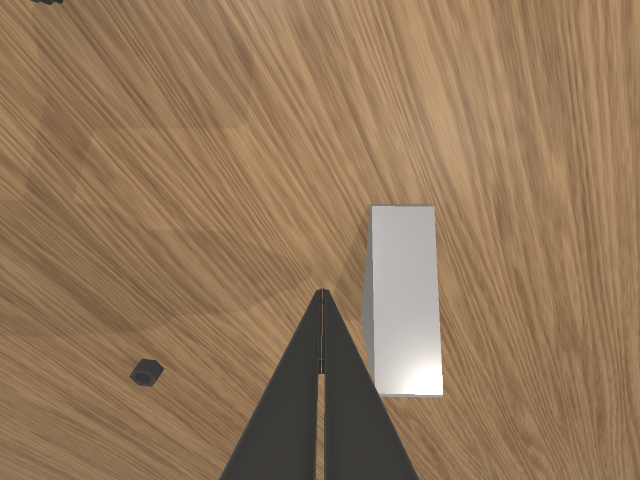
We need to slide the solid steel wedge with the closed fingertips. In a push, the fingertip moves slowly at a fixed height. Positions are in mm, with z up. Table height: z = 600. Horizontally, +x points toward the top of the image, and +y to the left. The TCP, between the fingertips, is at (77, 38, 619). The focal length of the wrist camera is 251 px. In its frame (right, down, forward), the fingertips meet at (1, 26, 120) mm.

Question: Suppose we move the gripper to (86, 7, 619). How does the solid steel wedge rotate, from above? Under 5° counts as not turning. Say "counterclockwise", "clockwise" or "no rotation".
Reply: clockwise

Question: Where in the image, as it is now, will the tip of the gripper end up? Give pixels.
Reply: (388, 280)
